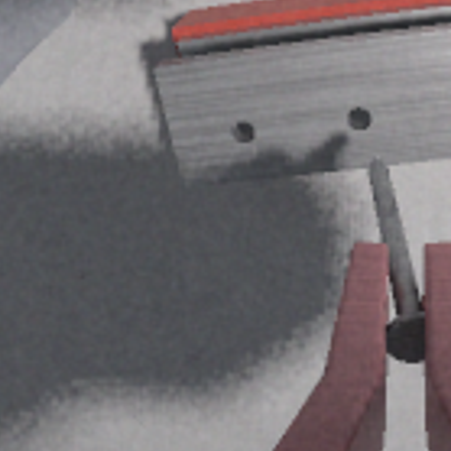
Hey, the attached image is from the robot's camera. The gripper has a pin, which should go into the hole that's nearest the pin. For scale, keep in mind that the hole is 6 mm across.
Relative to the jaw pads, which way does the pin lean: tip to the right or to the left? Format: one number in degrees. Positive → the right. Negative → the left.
-8
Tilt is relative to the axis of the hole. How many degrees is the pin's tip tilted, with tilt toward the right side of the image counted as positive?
-8°
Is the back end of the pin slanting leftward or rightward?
It slants rightward.
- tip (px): [375, 156]
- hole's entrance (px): [359, 119]
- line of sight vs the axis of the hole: 24°
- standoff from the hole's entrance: 19.7 mm
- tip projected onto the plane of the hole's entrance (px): [378, 119]
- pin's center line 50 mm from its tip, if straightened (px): [364, 300]
